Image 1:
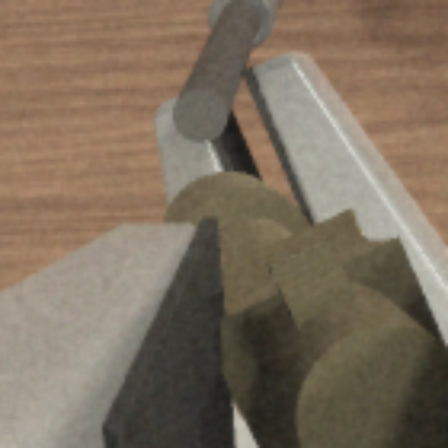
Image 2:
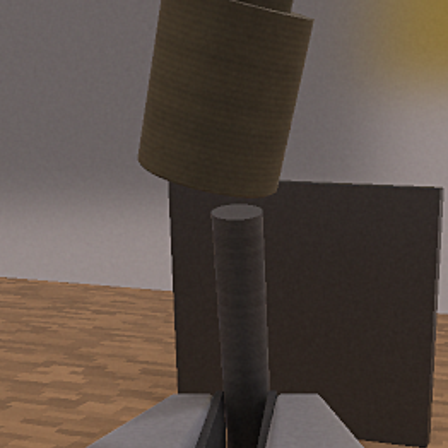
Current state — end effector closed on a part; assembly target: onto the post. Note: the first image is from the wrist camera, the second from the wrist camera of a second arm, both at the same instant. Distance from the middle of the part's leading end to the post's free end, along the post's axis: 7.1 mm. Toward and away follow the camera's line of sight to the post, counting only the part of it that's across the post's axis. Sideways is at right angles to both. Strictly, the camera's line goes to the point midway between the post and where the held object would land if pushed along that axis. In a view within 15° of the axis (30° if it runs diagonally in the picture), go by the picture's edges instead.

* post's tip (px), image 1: (199, 116)
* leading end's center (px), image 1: (227, 235)
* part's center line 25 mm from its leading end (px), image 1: (259, 271)
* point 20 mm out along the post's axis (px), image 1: (180, 162)
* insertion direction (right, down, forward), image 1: [-0.09, -0.30, 0.95]
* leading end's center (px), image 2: (207, 176)
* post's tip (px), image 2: (237, 211)
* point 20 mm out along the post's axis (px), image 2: (226, 18)
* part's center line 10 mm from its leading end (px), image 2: (227, 69)
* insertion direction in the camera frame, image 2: [0.00, 0.87, 0.50]
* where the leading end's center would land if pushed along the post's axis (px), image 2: (212, 246)
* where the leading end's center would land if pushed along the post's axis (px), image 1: (232, 216)
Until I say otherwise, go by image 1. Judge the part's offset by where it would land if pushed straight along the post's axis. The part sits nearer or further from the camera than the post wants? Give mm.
Further, 10 mm.
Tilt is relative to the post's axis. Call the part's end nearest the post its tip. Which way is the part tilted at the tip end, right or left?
Left
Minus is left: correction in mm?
-7 mm
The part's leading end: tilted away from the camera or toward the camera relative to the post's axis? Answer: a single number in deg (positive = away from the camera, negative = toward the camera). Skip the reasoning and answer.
12
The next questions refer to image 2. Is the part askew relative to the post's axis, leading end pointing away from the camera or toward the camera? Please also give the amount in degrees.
toward, 2°
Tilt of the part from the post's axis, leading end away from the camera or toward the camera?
toward
